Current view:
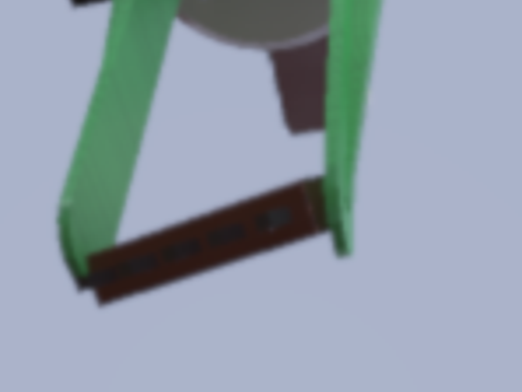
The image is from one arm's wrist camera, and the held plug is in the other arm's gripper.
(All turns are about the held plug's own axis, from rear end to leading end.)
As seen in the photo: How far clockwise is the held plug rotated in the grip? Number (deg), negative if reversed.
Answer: -11

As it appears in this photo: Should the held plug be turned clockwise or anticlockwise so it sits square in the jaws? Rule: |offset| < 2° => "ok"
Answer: clockwise
